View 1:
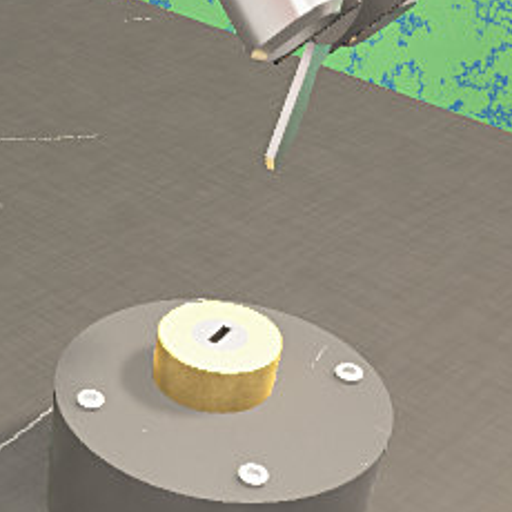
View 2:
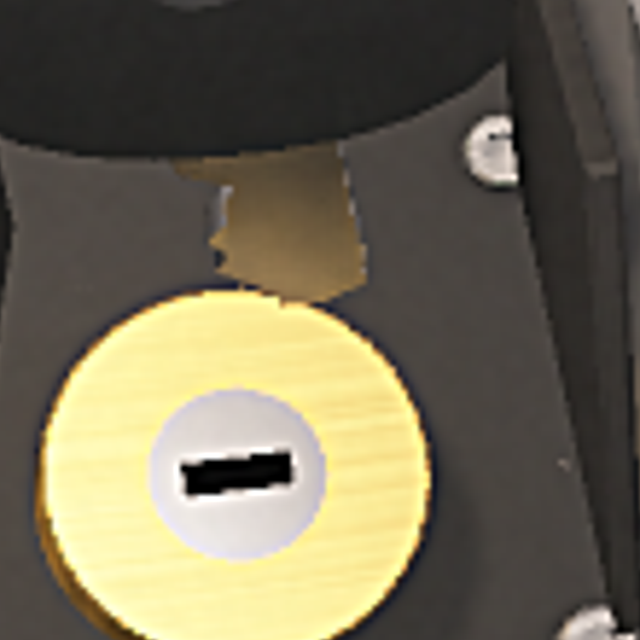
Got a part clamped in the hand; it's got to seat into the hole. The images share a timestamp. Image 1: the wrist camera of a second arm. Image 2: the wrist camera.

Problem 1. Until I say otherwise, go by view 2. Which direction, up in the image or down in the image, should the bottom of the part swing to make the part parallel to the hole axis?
Up
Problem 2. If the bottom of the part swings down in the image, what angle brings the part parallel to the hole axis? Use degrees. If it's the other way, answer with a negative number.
-3
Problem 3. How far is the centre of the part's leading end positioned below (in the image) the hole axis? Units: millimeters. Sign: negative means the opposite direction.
-4.2
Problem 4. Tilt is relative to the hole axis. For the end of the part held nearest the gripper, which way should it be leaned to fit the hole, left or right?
right
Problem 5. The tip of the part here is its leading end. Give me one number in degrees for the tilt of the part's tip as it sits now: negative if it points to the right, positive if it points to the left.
-13°
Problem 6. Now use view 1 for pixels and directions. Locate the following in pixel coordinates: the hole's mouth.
x=219, y=334
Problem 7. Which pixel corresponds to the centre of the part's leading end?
x=272, y=168
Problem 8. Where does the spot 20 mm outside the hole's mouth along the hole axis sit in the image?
x=232, y=263
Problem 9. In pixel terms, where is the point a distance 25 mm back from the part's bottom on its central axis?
x=316, y=52
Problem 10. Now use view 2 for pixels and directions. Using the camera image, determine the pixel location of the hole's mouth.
x=237, y=474
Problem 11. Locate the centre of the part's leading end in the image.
x=300, y=288
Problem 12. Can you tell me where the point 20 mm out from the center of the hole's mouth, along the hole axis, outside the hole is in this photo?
x=274, y=433
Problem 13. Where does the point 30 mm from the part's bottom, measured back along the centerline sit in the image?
x=241, y=100
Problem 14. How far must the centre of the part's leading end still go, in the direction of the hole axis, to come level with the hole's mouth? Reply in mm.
45.2 mm
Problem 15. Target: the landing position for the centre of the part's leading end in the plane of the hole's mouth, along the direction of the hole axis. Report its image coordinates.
x=211, y=419
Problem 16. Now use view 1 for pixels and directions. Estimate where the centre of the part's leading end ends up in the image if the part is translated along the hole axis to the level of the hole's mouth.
x=239, y=338
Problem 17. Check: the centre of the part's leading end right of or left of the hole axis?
Right
